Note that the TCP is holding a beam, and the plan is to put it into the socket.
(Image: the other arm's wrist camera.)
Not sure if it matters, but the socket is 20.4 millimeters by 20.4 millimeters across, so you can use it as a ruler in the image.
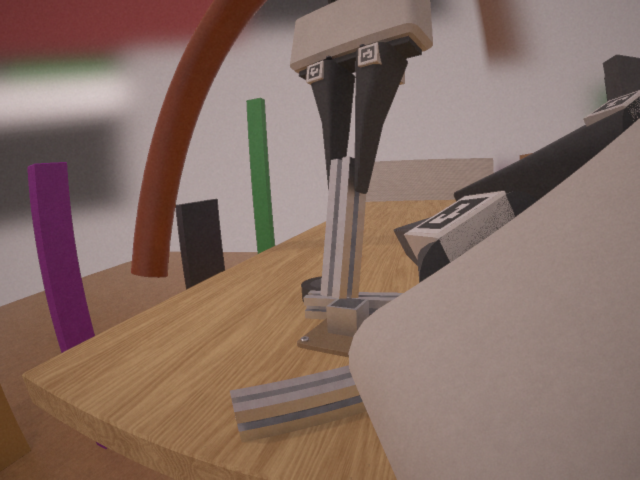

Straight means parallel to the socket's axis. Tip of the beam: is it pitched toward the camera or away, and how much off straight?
Toward, 13°
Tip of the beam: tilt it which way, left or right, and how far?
8° to the right
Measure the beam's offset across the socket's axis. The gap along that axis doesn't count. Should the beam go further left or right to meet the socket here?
right
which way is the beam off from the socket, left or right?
left
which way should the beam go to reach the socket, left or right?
right
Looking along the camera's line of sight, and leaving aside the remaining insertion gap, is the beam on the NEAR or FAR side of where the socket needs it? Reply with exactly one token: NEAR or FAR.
NEAR
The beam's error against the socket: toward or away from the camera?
Toward
